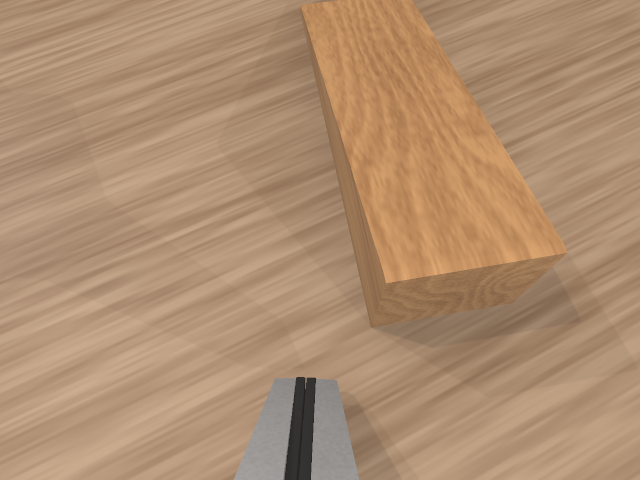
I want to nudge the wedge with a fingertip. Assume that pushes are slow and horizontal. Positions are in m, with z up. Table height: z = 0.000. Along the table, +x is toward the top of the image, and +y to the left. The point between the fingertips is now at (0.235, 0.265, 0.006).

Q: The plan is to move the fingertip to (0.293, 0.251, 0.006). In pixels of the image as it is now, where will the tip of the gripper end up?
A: (365, 146)

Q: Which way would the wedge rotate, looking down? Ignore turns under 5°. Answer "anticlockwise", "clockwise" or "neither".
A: neither
